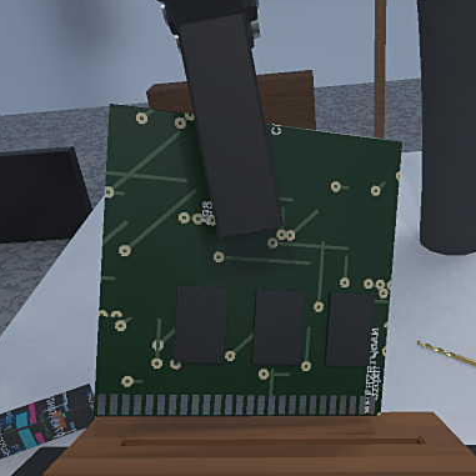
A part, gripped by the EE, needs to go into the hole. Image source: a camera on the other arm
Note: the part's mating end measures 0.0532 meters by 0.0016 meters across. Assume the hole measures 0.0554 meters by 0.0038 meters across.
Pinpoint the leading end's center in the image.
(245, 415)

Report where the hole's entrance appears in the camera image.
(271, 439)

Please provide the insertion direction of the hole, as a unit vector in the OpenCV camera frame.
[0.00, 1.00, 0.09]

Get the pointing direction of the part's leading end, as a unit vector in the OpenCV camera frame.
[-0.07, 1.00, 0.05]

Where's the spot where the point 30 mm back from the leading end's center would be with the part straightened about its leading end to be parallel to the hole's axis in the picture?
(244, 252)

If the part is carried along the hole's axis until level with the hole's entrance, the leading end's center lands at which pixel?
(245, 440)

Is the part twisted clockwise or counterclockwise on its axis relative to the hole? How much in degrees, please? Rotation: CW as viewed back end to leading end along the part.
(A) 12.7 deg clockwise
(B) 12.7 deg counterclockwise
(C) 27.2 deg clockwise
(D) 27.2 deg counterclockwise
B

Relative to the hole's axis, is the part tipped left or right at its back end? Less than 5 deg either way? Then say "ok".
ok

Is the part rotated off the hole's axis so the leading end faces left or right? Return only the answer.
left

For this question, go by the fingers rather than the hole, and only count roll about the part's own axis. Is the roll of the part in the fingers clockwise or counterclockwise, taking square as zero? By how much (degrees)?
counterclockwise, 12.7 deg

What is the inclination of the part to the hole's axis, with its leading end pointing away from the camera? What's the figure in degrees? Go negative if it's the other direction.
-1.9

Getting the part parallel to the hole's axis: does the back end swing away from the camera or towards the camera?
towards

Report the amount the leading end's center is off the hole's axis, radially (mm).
4.8 mm
